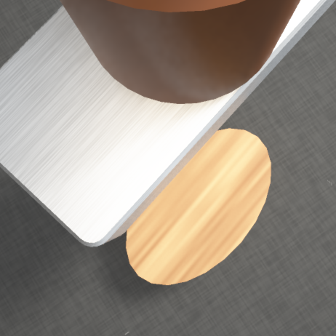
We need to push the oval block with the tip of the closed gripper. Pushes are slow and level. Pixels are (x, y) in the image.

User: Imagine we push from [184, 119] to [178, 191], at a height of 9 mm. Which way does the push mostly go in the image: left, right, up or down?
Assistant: down

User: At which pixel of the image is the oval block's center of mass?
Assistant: [198, 204]

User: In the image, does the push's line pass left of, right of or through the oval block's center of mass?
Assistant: Left of it

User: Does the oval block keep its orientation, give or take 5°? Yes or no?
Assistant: No
